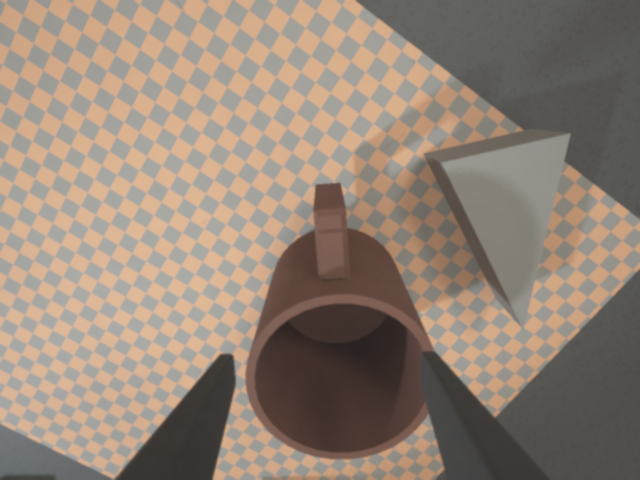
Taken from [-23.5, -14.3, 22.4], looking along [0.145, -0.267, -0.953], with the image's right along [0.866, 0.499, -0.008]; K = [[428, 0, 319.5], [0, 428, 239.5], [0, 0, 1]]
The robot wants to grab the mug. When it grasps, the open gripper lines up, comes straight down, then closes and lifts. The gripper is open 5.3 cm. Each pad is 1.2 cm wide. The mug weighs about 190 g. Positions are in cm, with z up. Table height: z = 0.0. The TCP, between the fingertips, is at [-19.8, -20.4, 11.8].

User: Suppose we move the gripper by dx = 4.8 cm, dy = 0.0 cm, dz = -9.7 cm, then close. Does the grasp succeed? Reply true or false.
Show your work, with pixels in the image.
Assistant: Open fingertips: [354, 297] and [457, 296]
Their height above the table: 2.1 cm
Way in: clear.
The fingers overlap it by 6.5 cm from their tips.
Width at the pads: 0.7 cm
Once gripped, the pads press on it about 10° from head-on.
Weight: about 190 g
Center of mass: [336, 308], 3.5 cm horizontally from the middle of where it's gripped
The pads can hold that.
Answer: true

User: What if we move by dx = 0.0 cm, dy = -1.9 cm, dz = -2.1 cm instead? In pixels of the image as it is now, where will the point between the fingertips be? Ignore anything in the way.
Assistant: [299, 371]

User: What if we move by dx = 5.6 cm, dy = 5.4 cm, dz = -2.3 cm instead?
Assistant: [563, 275]
